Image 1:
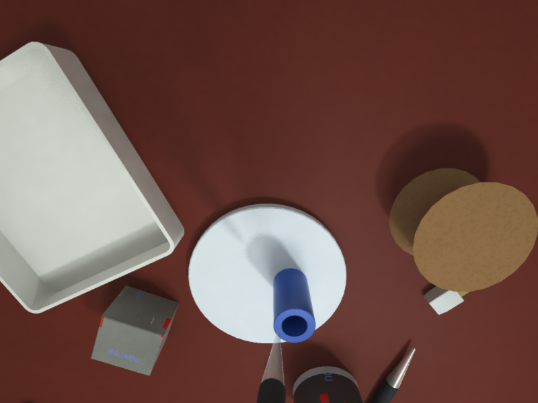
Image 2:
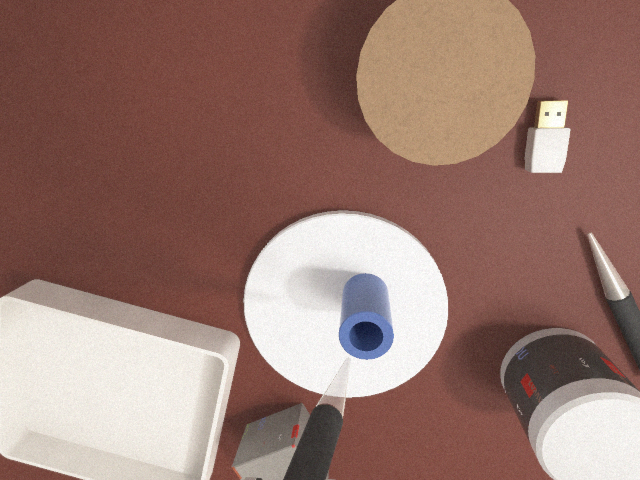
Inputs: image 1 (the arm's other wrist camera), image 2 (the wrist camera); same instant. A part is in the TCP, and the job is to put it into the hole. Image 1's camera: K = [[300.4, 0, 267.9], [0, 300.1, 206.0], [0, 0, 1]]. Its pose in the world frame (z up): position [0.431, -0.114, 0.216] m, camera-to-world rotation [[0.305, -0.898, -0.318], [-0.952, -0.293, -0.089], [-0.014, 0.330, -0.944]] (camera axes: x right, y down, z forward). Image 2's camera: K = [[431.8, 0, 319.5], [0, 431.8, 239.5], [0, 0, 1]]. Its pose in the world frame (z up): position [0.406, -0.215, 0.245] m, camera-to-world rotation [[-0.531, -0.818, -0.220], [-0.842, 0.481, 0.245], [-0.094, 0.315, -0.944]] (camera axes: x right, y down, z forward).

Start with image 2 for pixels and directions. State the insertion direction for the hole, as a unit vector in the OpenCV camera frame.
[0.09, -0.32, 0.94]
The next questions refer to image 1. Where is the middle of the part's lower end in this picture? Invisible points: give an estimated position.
(278, 334)
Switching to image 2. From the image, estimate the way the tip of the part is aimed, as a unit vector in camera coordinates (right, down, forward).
[0.25, -0.28, 0.93]
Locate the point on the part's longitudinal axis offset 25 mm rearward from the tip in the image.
(335, 394)
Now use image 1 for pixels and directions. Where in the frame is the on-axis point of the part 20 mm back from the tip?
(275, 359)
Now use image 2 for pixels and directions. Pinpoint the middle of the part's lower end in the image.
(348, 359)
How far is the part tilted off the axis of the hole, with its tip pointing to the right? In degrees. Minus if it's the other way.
9
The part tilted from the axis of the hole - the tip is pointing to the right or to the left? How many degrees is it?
9° right
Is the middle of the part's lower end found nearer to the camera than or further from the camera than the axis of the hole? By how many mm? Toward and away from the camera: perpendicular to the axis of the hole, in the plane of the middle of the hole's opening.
6.4 mm further
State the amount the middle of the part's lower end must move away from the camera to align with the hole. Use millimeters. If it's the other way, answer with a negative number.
-6.4
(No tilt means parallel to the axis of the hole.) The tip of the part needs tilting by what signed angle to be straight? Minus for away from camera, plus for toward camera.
+2°
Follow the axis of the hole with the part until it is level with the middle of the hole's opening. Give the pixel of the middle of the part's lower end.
(349, 348)
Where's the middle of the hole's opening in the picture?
(366, 336)
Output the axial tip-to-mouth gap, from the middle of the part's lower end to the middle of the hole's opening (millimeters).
8.7
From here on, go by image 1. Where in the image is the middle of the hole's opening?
(294, 326)
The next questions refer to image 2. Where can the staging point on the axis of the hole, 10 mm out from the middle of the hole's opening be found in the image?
(366, 348)
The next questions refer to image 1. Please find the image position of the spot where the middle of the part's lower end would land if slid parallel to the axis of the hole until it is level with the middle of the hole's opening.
(277, 323)
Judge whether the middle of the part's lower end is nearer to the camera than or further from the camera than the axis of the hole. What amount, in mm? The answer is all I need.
2.2 mm nearer
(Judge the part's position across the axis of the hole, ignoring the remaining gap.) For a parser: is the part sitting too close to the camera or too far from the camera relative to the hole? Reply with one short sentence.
It is too close to the camera.
